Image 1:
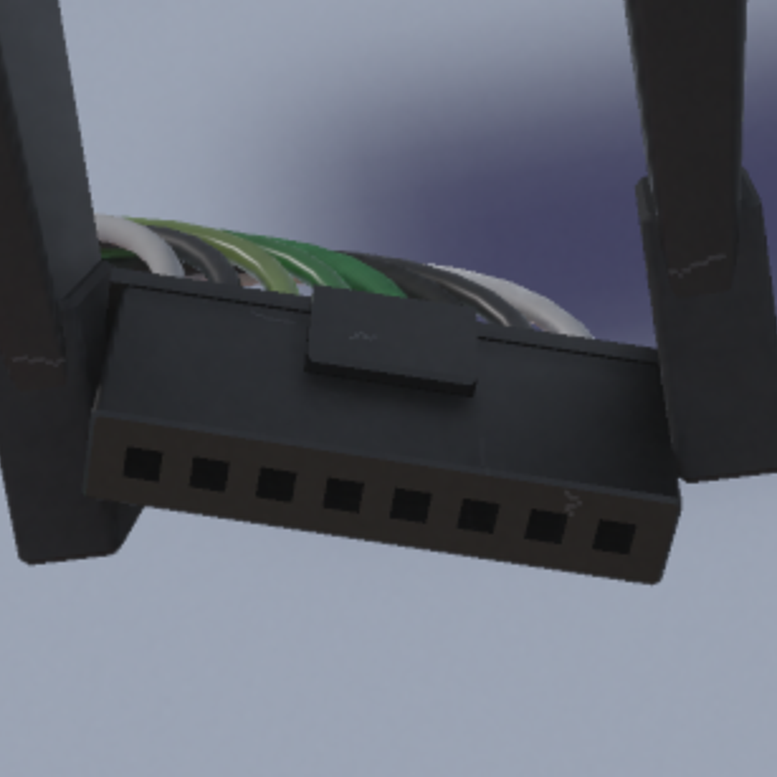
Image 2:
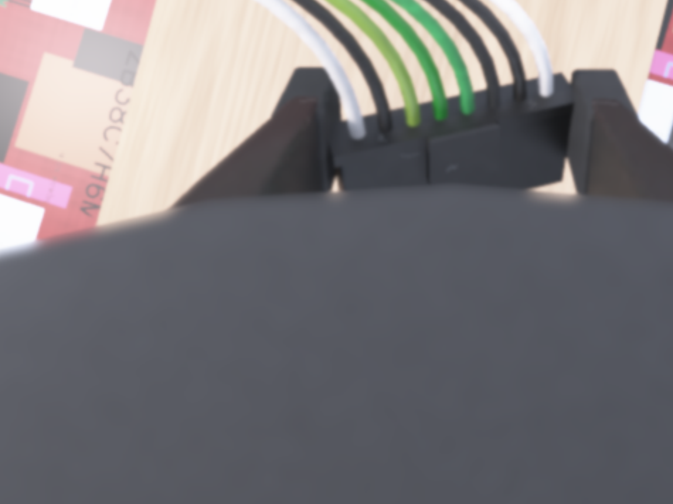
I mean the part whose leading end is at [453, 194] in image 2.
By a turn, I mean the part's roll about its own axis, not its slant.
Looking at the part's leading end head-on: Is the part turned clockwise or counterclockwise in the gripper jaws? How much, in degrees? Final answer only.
19 degrees clockwise
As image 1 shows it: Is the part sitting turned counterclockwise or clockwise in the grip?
clockwise
